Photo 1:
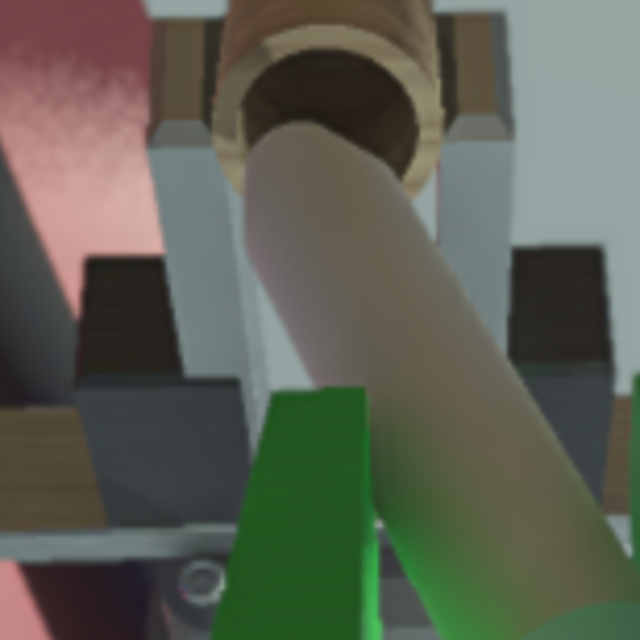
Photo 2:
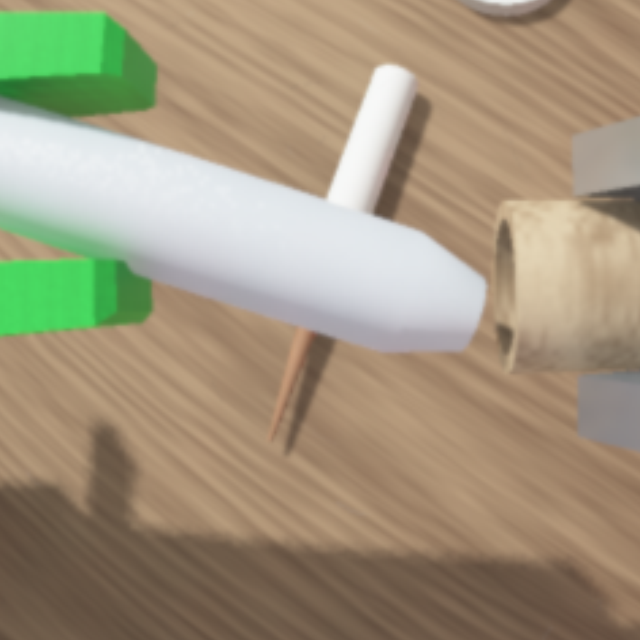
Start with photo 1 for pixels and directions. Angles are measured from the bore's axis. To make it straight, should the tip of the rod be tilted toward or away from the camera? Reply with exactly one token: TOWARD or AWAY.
AWAY
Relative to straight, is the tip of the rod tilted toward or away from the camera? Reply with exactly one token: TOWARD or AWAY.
TOWARD
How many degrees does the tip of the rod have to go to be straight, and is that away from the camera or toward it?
6°, away from the camera
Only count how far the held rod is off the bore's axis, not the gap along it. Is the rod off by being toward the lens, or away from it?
Away from the lens, 1.2 mm.
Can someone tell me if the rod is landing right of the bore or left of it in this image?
It's landing left of it.
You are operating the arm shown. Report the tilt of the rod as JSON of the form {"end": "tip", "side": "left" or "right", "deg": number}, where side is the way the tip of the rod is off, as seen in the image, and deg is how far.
{"end": "tip", "side": "left", "deg": 19}
